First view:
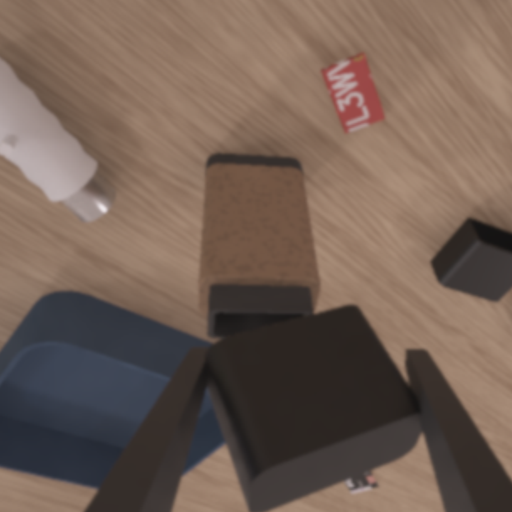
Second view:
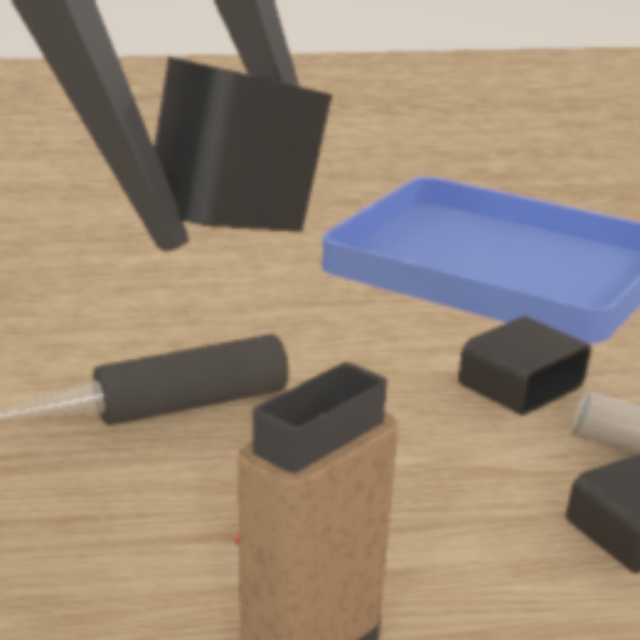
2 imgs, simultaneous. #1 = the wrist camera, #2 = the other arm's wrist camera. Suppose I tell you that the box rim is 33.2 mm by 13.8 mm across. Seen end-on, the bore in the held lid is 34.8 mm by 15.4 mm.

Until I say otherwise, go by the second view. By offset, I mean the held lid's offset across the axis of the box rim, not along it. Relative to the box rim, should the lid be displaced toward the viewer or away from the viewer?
Toward the viewer
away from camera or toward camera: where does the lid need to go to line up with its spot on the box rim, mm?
toward camera, 23.0 mm
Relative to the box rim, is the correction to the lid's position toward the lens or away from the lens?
Toward the lens
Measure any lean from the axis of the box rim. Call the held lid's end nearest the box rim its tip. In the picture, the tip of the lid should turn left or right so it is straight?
right
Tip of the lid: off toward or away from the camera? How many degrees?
Toward, 14°
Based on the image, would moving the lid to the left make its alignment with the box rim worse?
Yes
